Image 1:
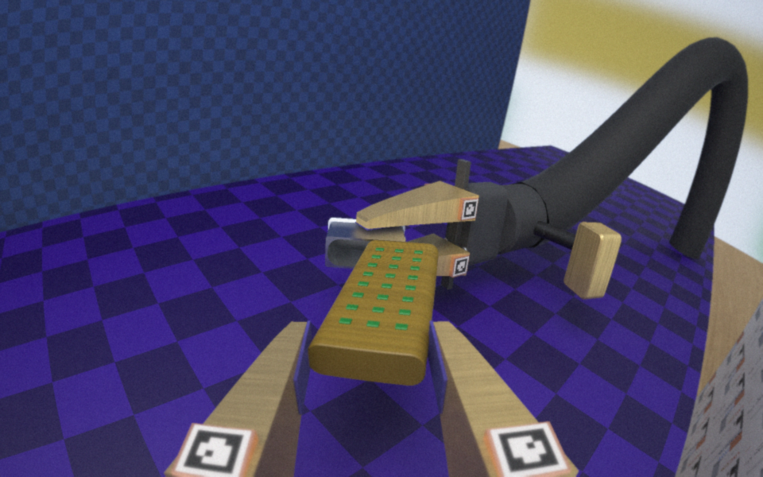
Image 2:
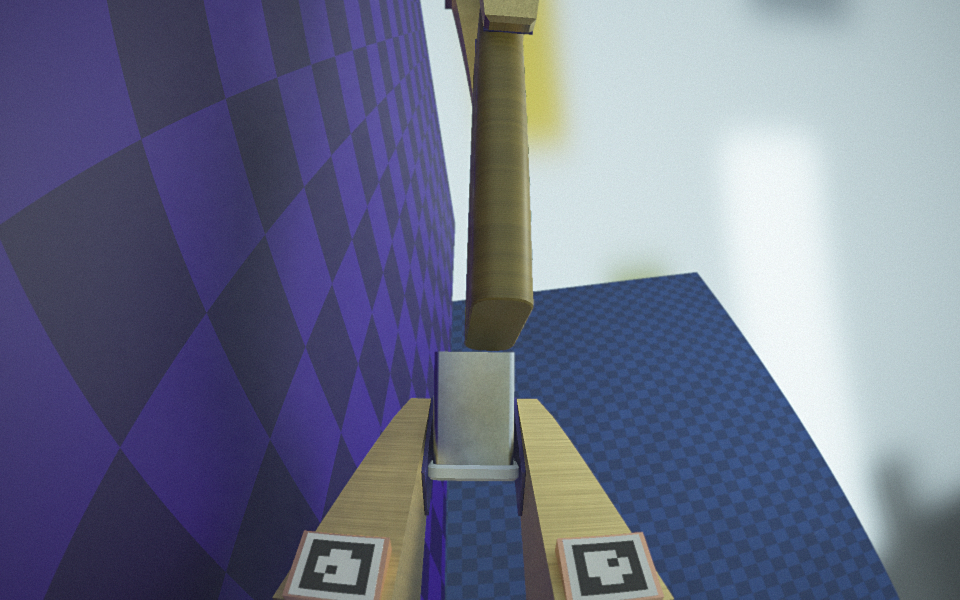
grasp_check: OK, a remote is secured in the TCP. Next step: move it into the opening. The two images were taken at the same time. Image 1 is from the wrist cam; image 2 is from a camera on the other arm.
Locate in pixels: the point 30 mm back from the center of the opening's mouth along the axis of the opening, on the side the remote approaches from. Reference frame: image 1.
[364, 274]

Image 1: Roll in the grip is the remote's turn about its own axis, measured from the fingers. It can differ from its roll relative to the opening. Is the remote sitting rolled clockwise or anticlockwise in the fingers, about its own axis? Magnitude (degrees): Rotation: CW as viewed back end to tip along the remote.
clockwise, 0.1°

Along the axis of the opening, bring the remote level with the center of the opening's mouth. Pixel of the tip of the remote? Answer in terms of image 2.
[494, 353]

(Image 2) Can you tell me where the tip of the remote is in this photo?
[494, 329]

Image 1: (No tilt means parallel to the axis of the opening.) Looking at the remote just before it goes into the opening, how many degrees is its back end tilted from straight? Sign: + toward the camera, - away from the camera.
+2.2°

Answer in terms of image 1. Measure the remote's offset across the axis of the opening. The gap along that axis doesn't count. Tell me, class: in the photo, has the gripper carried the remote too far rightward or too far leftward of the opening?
It has carried it too far rightward.

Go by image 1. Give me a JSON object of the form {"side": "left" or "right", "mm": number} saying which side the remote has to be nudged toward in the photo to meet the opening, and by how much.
{"side": "left", "mm": 24.2}

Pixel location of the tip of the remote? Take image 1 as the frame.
[402, 253]

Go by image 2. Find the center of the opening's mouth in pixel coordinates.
[475, 357]

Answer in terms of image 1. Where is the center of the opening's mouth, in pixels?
[365, 254]

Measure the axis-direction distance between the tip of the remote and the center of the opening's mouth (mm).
6.7 mm

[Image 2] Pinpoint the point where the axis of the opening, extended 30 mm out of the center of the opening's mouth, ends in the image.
[476, 267]

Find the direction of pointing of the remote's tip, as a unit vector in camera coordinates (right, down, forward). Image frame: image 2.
[-0.02, 0.93, -0.36]

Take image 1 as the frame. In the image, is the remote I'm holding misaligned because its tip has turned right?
Yes

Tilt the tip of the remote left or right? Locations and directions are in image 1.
Left

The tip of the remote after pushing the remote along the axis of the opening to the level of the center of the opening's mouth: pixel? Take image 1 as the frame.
[401, 249]

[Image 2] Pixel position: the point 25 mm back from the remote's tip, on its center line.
[495, 249]

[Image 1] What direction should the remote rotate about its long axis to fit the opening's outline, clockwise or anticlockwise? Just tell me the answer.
clockwise

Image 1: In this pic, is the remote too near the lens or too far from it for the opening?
Too near

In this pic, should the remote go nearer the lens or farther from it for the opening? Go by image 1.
Farther

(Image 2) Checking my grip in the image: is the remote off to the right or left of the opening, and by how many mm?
Right, 5.9 mm

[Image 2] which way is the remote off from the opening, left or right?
right
